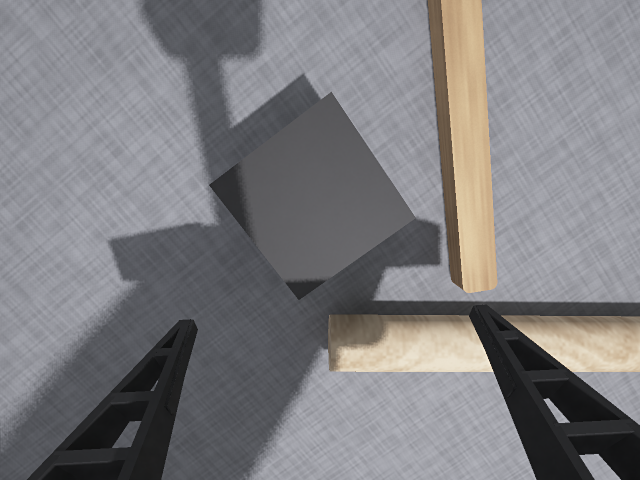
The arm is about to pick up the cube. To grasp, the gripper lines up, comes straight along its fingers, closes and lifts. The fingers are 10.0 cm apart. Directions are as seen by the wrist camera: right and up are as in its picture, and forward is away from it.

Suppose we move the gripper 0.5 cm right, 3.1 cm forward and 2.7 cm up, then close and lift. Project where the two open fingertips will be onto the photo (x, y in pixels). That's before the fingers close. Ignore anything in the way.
[232, 247] and [451, 237]

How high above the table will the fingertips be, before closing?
4.5 cm

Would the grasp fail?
Yes.

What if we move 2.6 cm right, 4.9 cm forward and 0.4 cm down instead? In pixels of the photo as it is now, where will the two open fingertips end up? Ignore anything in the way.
[282, 307] and [477, 297]

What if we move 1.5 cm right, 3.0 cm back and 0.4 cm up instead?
[210, 339] and [576, 320]

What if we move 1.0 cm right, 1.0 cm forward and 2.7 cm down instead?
[230, 386] and [483, 372]
